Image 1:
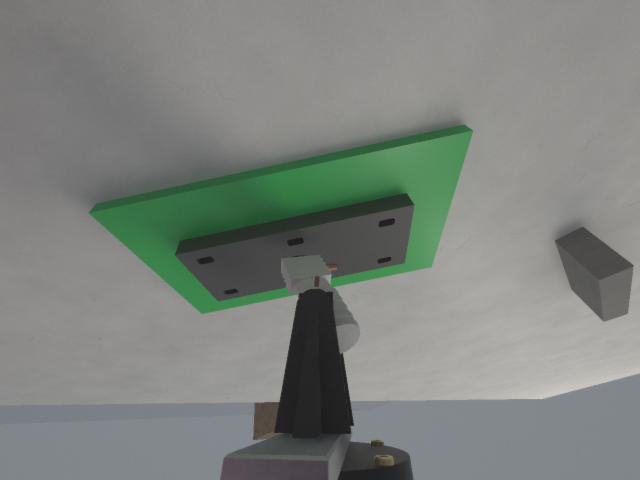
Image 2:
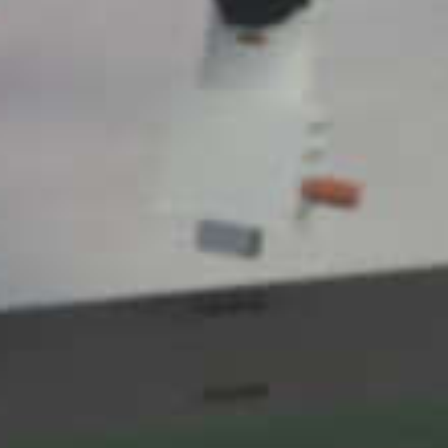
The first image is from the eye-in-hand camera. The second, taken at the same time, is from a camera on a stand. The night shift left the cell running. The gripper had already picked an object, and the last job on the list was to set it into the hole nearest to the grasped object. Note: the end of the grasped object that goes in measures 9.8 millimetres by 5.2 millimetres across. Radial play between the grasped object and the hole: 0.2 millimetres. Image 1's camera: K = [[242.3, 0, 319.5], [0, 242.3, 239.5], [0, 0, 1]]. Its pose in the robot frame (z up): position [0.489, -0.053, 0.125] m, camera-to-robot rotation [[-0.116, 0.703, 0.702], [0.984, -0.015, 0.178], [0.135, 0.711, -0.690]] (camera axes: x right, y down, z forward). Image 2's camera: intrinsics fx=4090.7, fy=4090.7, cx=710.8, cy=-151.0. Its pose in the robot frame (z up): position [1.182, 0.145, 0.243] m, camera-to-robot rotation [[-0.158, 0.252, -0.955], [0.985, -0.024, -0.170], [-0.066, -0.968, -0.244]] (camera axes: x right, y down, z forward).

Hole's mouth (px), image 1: (295, 241)
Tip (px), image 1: (298, 259)
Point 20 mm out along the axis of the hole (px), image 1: (297, 267)
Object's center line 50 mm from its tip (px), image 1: (329, 319)
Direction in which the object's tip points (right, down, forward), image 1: [-0.34, -0.45, 0.83]
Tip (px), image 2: (226, 253)
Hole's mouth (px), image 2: (231, 307)
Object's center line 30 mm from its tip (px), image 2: (258, 63)
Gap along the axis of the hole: 10 mm
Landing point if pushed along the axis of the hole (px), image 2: (232, 316)
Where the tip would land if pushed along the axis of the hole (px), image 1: (297, 246)
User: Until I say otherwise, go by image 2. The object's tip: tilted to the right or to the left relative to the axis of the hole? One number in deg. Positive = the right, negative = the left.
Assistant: -15
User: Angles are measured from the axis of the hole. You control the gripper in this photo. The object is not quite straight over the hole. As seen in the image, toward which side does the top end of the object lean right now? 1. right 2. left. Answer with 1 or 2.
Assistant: 1
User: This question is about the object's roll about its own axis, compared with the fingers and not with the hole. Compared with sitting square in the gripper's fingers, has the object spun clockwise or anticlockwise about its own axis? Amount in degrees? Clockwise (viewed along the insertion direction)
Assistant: Clockwise, 24 degrees
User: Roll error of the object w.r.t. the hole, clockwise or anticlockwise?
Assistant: Clockwise
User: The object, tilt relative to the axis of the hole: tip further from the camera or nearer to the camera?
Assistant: Nearer
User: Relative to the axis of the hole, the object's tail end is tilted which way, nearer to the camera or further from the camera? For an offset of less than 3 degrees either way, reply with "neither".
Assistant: Further
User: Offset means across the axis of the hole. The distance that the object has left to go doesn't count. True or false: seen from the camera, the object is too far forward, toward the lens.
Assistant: True
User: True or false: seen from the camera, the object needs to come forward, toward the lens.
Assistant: False
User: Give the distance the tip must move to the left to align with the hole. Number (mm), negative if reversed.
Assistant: 0
